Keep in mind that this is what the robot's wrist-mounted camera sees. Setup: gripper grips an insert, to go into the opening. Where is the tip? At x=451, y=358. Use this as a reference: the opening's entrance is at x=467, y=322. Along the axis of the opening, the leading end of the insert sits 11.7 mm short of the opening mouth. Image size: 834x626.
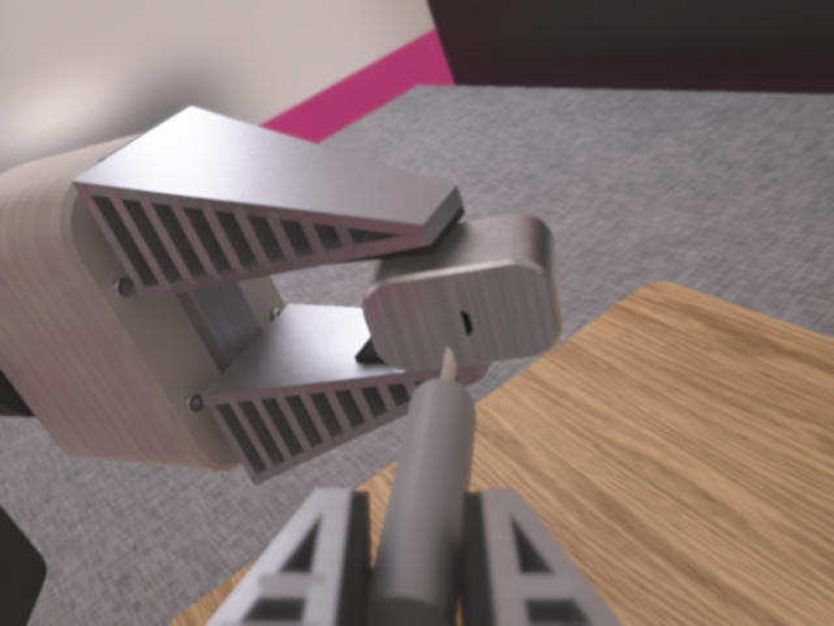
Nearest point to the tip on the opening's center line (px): x=461, y=360
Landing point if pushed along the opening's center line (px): x=457, y=321
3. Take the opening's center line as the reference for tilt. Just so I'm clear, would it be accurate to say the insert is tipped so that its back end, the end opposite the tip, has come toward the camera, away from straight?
Yes
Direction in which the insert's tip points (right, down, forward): [0.12, -0.48, 0.87]
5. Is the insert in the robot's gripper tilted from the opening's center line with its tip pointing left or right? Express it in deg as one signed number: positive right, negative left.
0
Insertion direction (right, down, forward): [0.13, -0.55, 0.82]
